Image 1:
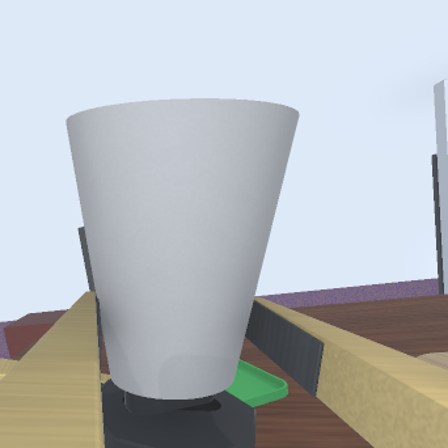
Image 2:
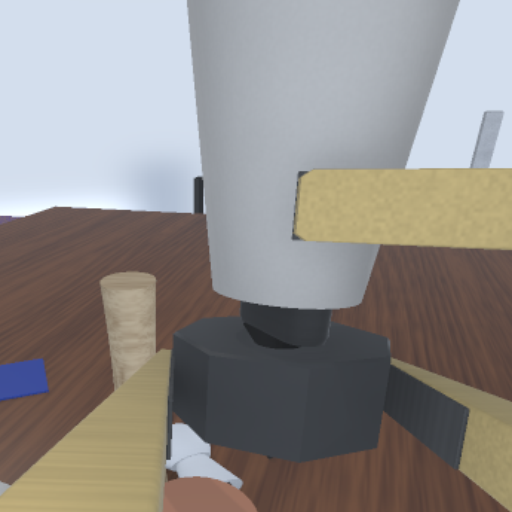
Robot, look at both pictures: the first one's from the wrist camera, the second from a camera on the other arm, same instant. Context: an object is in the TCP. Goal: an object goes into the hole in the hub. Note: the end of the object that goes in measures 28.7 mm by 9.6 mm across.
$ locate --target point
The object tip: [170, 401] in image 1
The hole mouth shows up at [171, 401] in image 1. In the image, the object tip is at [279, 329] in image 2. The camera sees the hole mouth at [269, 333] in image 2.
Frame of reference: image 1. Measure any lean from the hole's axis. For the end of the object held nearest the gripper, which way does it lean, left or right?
left

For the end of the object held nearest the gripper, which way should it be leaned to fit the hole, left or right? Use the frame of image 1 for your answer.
right

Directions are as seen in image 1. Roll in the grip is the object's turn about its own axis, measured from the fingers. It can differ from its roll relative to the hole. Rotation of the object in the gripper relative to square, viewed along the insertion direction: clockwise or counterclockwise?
Counterclockwise

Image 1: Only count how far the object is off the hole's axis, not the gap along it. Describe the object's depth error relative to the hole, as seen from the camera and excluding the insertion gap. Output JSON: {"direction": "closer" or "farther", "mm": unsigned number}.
{"direction": "closer", "mm": 2}

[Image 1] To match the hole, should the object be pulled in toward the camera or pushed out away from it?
Pushed out

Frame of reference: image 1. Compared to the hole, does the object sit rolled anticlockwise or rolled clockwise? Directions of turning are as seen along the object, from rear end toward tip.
Anticlockwise

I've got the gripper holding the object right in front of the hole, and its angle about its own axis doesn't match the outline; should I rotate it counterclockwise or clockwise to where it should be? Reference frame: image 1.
Rotate it 20° clockwise.

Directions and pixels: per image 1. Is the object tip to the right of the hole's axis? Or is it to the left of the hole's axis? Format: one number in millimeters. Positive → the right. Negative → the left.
0
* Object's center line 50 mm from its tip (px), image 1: [176, 228]
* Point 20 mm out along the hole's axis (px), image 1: [176, 337]
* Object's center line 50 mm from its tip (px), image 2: [304, 81]
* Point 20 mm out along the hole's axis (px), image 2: [277, 244]
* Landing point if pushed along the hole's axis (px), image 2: [278, 334]
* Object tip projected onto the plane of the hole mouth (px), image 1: [170, 405]

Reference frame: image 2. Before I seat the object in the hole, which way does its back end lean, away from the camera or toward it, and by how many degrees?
Toward the camera, by 2 degrees.

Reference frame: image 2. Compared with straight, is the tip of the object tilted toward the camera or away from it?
The tip is tilted 2° away from the camera.
